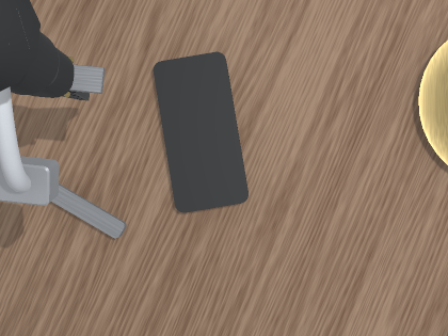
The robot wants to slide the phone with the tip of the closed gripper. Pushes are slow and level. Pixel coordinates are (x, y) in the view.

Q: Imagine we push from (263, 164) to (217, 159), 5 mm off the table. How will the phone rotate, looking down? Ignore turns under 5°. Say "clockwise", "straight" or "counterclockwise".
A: clockwise
